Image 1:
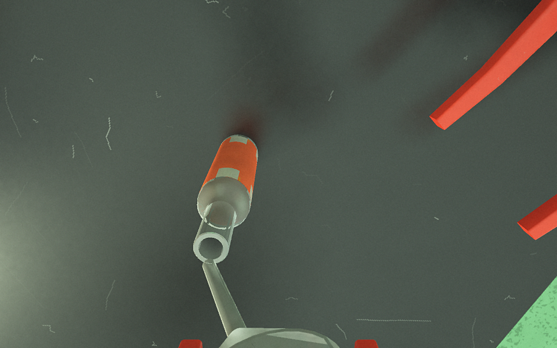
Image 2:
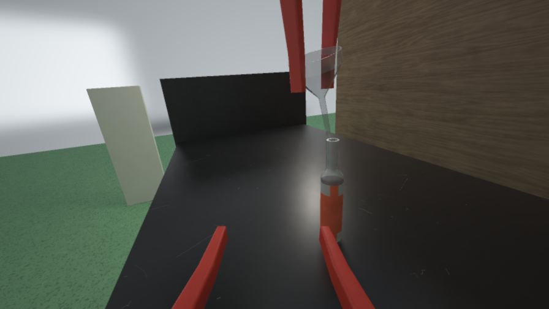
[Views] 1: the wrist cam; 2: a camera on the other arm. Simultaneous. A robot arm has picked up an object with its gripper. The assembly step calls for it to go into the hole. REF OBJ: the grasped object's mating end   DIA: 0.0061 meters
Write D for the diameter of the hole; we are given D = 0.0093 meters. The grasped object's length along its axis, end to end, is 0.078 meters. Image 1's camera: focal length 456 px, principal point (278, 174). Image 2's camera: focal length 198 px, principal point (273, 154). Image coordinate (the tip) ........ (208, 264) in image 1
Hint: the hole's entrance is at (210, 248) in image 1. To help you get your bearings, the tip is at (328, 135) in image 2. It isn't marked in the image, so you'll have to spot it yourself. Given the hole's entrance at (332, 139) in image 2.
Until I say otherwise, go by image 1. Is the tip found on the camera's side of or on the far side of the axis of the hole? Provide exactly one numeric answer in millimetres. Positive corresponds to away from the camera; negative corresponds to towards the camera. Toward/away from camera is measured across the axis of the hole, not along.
4.7
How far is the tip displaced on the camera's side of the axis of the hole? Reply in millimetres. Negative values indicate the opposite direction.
-4.7
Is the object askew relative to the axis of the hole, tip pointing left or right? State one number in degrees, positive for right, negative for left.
-19
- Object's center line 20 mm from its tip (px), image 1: (221, 294)
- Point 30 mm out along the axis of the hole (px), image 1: (197, 295)
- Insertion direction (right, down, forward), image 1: [0.00, -0.33, 0.94]
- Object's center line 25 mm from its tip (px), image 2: (324, 113)
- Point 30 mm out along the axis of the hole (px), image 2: (333, 109)
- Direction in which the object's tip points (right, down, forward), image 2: [0.31, 0.79, 0.53]
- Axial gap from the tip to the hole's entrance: 3.7 mm
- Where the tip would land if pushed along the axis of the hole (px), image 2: (328, 139)
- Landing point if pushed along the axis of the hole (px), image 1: (210, 259)
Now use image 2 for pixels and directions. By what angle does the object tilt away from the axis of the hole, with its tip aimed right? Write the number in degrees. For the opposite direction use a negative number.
9
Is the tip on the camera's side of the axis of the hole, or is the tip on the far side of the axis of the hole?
Far side
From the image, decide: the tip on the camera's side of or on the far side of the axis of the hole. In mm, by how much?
2.5 mm to the far side
